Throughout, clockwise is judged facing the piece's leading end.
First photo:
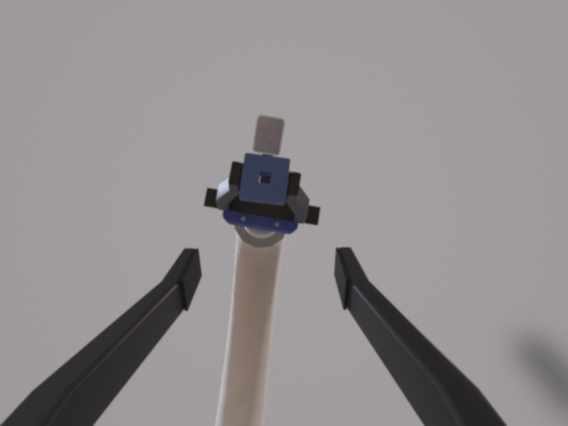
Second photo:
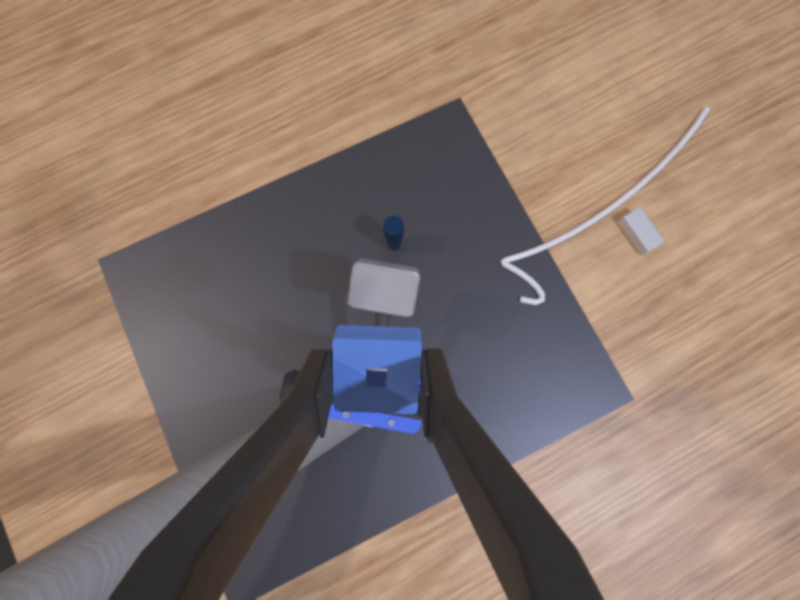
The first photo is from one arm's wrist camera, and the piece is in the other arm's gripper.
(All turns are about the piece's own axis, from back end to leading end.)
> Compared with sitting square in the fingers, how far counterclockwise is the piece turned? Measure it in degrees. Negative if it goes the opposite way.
2.7
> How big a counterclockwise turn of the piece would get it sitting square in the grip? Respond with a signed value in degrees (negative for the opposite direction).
-2.7
